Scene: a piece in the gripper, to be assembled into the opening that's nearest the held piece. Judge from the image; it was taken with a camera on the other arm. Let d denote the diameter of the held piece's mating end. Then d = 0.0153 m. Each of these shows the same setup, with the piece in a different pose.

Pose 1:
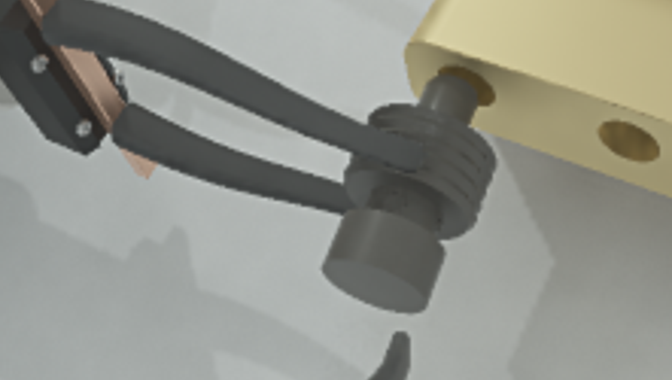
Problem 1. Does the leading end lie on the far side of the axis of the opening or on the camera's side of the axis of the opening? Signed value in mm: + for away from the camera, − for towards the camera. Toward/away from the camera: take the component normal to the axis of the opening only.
1.8

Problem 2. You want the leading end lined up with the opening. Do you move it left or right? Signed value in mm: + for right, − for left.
2.5

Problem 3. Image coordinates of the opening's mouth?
[466, 86]

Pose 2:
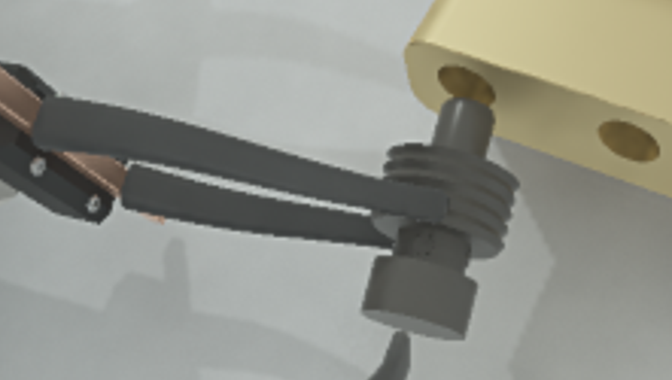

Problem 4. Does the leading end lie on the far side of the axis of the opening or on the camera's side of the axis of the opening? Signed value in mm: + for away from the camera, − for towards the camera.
1.7

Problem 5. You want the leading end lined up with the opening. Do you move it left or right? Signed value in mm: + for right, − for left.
-3.7

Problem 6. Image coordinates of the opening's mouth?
[466, 86]

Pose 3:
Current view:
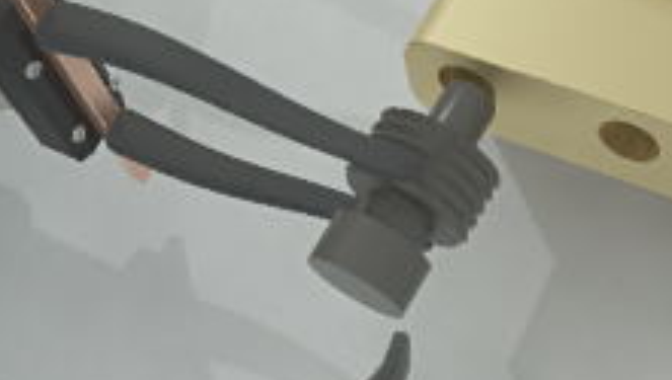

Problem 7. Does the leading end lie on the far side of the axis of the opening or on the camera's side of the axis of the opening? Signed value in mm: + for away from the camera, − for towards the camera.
-3.6

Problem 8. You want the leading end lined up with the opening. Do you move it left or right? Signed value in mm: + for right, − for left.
-3.0

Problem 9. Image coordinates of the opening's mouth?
[466, 86]

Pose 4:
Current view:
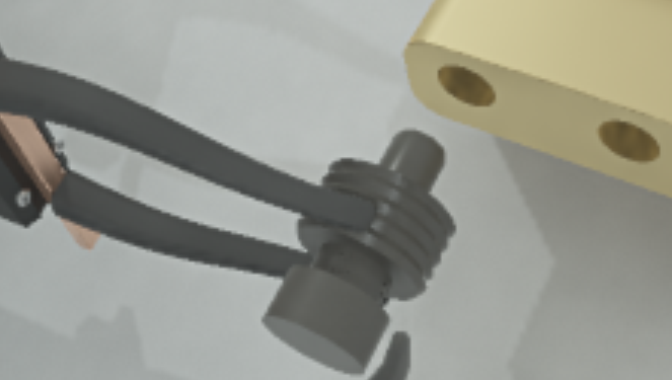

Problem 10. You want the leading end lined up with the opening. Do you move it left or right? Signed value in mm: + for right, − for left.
2.6

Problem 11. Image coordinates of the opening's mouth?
[466, 86]

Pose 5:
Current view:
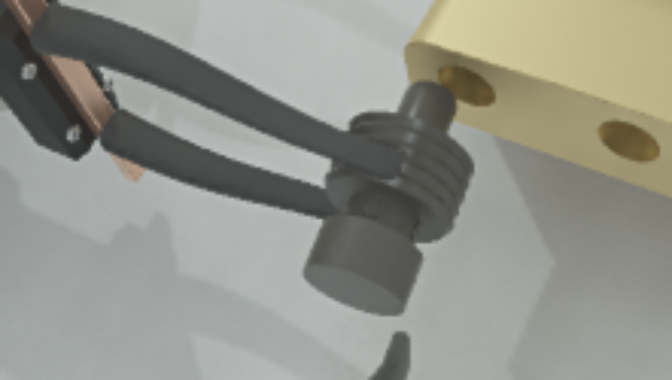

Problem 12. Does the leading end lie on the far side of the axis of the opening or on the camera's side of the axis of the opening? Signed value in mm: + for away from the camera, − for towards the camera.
7.6

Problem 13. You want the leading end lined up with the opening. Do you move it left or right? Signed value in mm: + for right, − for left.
6.6

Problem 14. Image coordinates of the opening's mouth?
[466, 86]

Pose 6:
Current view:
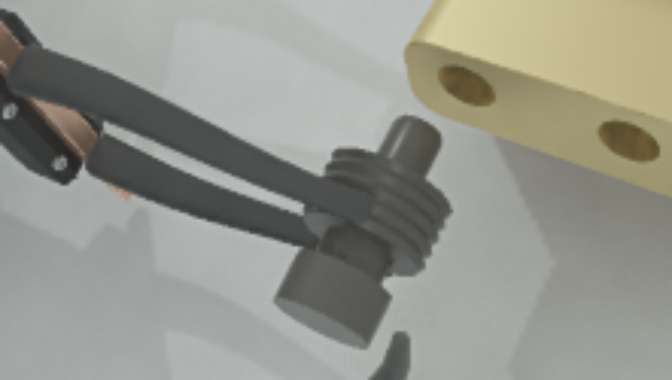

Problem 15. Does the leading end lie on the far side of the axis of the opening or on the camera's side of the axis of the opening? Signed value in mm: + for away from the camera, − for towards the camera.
12.0

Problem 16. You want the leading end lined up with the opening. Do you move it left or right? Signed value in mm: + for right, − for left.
5.3

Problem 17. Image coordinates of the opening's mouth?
[466, 86]
